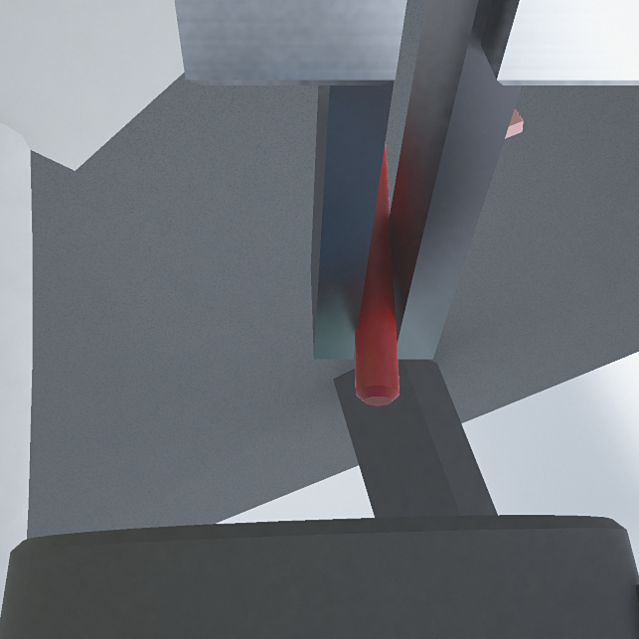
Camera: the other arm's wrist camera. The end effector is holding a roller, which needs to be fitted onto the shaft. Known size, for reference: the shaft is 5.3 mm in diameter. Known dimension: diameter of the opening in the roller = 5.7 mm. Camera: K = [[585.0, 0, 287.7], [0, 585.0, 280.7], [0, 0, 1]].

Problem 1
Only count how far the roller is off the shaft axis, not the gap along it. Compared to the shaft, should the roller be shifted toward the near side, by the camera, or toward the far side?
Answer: Toward the far side, 9 mm.

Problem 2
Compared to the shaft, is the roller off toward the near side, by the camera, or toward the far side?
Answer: Toward the near side, 9 mm.

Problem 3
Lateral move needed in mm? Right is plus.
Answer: 7 mm

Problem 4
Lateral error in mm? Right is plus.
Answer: -7 mm

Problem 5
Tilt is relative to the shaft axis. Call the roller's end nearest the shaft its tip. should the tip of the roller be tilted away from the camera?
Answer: yes

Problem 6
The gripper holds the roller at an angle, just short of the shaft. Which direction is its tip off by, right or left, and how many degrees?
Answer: Left, 4 degrees

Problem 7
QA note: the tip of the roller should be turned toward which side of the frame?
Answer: Right

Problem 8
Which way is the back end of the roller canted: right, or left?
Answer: It's canted right.
